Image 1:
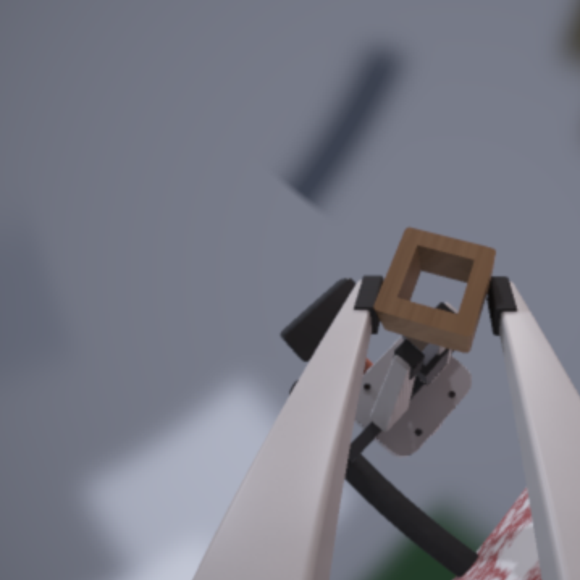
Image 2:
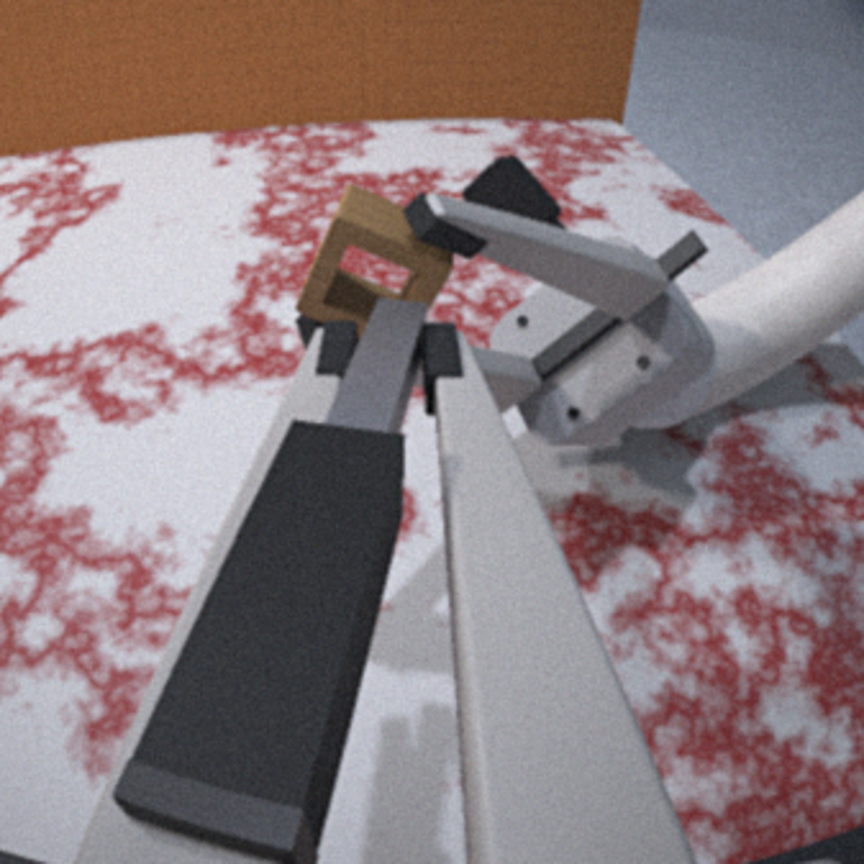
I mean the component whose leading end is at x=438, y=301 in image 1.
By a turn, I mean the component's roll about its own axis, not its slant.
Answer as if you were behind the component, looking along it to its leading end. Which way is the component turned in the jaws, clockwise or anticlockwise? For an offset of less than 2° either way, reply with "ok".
clockwise
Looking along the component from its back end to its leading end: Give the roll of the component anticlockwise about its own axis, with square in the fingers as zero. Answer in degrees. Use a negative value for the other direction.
-17
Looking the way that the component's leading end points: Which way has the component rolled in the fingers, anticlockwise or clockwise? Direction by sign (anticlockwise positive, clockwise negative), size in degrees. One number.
-17
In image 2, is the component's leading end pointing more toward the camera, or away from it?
toward
